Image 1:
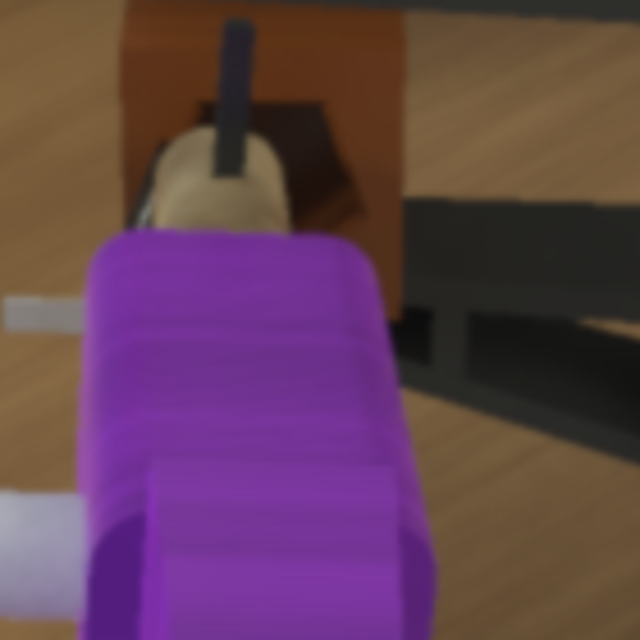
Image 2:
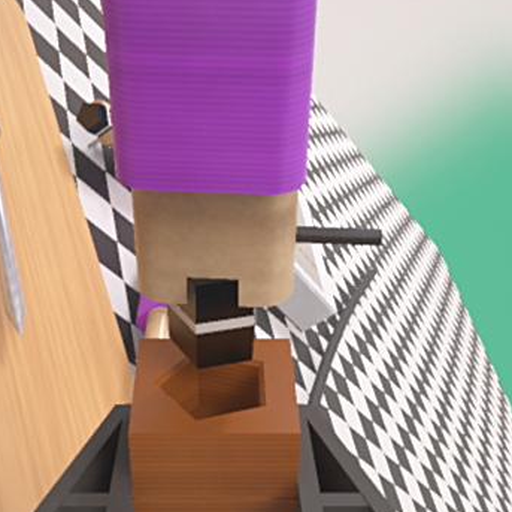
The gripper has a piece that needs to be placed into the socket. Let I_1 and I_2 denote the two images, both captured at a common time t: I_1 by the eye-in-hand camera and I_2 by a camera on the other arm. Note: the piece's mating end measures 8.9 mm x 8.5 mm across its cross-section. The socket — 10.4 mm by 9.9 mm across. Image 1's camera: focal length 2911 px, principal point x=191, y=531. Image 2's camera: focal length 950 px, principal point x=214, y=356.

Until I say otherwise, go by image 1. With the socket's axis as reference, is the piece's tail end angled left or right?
right
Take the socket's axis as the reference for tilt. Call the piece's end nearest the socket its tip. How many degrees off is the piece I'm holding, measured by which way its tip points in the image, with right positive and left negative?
-4.2°
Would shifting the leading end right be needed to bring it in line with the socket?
yes
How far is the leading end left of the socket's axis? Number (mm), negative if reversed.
+3
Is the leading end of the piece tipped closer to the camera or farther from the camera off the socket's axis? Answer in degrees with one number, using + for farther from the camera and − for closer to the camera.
-0.1
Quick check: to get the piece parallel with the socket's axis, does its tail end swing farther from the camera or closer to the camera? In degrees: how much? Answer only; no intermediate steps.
closer, 0.1 degrees
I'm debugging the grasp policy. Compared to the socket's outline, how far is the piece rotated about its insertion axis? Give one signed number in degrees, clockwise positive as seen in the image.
4.5°
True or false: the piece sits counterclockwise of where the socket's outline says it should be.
False.
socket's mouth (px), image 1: x=262, y=186
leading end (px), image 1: x=207, y=205
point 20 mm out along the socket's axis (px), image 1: x=255, y=350
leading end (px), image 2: x=215, y=341
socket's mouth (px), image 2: x=214, y=382
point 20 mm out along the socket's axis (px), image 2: x=214, y=197
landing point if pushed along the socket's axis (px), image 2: x=215, y=365
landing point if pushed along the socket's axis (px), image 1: x=209, y=184
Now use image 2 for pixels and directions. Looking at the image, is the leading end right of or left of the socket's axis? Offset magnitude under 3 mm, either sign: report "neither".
neither
